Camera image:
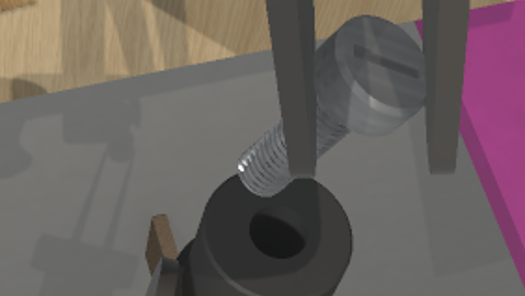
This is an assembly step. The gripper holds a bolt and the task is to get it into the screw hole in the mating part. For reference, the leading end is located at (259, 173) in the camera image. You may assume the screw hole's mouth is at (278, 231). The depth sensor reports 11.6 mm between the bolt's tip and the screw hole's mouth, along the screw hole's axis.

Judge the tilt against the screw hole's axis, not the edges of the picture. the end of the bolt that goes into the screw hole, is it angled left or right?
left
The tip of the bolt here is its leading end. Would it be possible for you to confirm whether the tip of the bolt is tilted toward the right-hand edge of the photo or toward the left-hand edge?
It is tilted toward the left-hand edge.
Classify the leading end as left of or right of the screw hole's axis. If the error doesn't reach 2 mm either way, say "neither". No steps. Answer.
left
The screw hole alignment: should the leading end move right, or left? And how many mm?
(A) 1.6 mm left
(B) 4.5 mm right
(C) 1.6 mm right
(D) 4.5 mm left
B
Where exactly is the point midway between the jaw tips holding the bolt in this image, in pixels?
(371, 119)
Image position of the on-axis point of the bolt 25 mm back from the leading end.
(383, 65)
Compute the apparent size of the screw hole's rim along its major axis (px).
60 px
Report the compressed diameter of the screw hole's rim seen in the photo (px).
52 px
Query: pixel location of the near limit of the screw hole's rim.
(268, 256)
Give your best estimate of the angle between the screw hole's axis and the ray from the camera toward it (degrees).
31°
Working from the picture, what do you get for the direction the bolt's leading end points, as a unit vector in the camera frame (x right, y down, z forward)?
[-0.52, 0.46, 0.72]
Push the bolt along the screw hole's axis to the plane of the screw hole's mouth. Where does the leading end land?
(240, 223)
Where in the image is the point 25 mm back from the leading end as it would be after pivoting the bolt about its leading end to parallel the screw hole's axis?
(310, 43)
